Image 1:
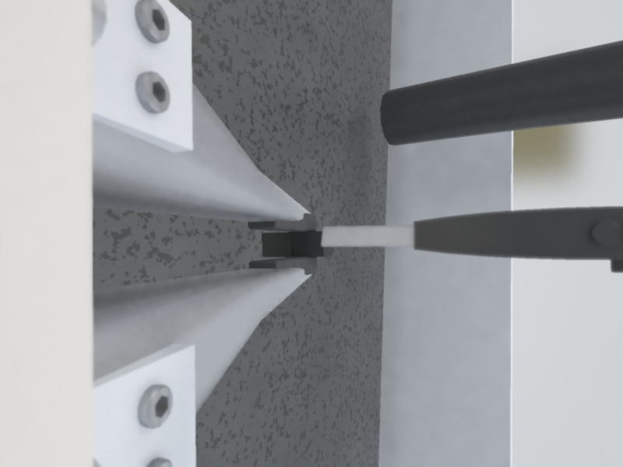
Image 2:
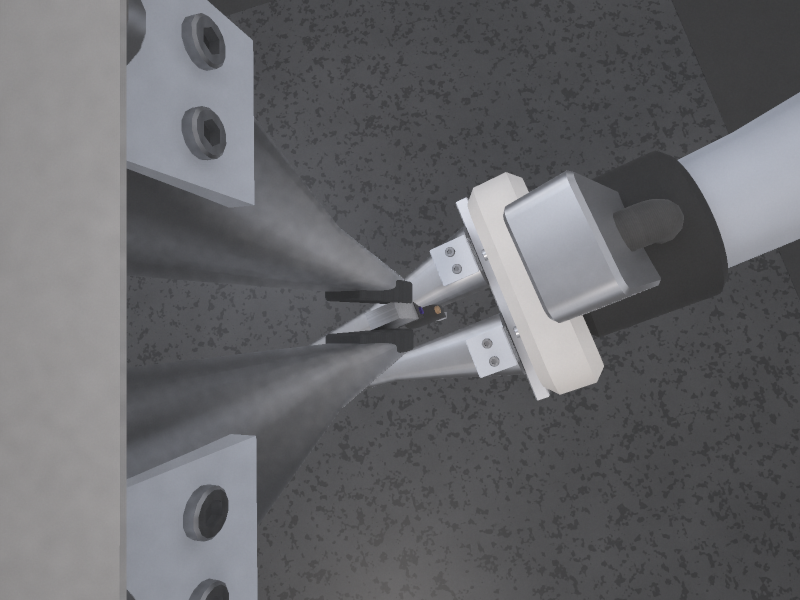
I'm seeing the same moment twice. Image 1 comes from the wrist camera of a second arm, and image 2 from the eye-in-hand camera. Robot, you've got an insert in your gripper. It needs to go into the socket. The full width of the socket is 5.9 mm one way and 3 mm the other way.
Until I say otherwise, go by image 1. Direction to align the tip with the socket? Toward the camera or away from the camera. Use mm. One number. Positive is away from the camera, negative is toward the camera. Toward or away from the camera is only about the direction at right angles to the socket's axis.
91.0
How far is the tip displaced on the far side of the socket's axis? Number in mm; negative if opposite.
-91.0
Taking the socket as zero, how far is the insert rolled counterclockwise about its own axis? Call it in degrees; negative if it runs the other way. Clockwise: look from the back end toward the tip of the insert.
-1
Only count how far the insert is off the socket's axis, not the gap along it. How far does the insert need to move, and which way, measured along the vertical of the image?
1.2 mm toward the bottom
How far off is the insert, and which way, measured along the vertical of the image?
1.2 mm toward the top
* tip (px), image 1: (327, 236)
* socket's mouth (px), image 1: (328, 243)
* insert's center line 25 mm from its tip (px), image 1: (566, 234)
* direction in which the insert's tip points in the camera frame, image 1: [-0.95, 0.01, 0.31]
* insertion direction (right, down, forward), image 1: [-0.95, 0.03, 0.31]
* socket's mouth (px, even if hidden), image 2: (287, 382)
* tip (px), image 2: (442, 316)
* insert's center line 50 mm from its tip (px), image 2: (402, 316)
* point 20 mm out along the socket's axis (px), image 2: (264, 388)
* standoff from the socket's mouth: 25.2 mm
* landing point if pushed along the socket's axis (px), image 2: (455, 316)
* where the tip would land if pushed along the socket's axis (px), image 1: (154, 240)
